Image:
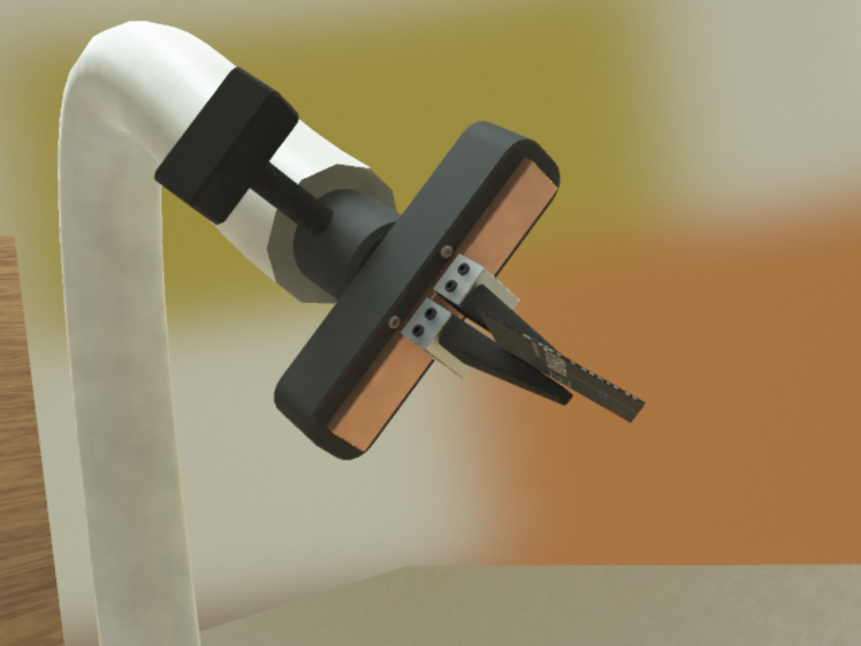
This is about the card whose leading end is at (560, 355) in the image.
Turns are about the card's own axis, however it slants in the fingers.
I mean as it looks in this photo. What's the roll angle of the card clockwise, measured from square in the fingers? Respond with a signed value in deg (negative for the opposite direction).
-6
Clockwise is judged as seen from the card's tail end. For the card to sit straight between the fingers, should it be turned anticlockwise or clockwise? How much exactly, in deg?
anticlockwise, 6°
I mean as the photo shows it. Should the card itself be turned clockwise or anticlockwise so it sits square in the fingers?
clockwise
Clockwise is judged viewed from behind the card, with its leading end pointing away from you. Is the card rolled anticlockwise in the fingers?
no
